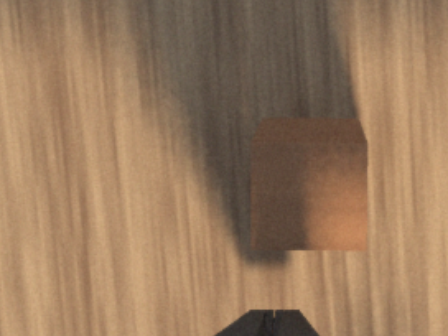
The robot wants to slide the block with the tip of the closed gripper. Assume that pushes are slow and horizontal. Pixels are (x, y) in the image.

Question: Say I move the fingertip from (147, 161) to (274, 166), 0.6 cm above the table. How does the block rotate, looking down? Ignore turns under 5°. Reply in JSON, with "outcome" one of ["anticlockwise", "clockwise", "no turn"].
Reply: {"outcome": "no turn"}
